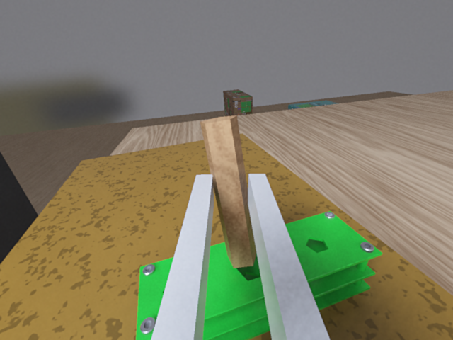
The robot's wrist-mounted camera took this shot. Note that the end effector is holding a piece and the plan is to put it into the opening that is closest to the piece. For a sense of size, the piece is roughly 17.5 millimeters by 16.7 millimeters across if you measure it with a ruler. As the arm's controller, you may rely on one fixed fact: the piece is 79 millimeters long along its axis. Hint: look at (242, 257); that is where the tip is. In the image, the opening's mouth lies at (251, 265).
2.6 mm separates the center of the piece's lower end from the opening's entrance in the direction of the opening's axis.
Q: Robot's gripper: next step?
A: Swing the piece's back end 5.3° right and 6.8° to the near side, pivoting on its tip. Roll it 17.0° counterclockwise, as seen from its back end. Shift the piece 5.1 mm right and 4.0 mm to the near side. Then push it straight in.
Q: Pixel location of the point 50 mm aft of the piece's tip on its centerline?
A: (228, 177)
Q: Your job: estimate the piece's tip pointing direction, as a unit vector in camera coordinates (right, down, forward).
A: [0.16, 0.93, 0.34]
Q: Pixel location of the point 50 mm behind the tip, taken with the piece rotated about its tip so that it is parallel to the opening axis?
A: (237, 182)
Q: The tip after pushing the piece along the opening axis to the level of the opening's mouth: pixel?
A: (242, 260)
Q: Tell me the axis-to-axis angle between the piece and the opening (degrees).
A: 8.6°
